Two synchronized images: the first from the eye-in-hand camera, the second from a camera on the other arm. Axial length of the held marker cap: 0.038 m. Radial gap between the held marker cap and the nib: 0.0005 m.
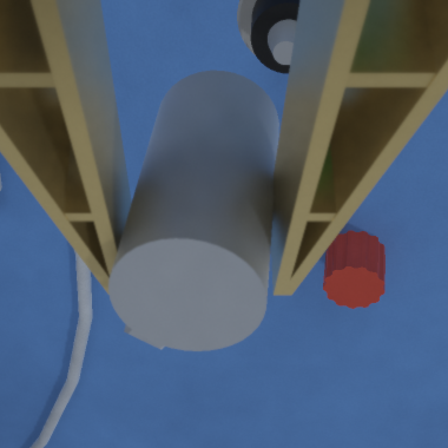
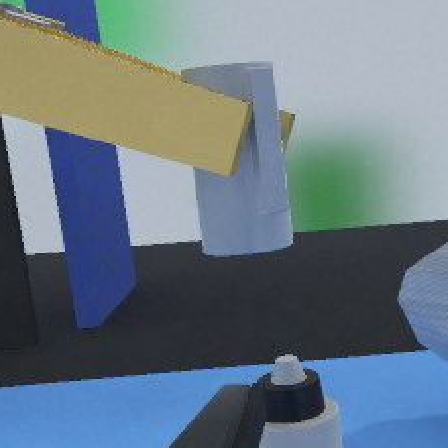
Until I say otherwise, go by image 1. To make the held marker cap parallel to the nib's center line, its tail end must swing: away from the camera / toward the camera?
away
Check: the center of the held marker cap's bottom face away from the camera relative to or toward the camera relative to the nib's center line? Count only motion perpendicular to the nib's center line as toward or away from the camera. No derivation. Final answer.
toward
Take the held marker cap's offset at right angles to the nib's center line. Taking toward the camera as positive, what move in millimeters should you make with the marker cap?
-1.1 mm
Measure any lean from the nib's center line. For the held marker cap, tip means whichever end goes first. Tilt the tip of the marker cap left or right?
Right
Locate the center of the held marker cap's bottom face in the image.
(218, 125)
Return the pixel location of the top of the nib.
(286, 53)
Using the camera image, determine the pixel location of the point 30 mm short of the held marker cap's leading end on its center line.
(195, 253)
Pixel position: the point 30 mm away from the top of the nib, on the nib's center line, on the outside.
(267, 150)
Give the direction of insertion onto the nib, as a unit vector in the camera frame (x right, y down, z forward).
[0.17, -0.71, 0.68]
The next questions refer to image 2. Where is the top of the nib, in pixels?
(286, 358)
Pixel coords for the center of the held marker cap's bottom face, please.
(249, 248)
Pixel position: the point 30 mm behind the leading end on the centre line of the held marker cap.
(231, 106)
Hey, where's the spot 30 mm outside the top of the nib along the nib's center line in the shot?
(272, 229)
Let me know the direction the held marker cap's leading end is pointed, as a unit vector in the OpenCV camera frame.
[0.09, 0.98, 0.17]
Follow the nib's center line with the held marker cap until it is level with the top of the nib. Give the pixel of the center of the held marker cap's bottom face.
(263, 370)
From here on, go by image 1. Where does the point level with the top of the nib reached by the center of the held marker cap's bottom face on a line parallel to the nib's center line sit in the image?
(242, 37)
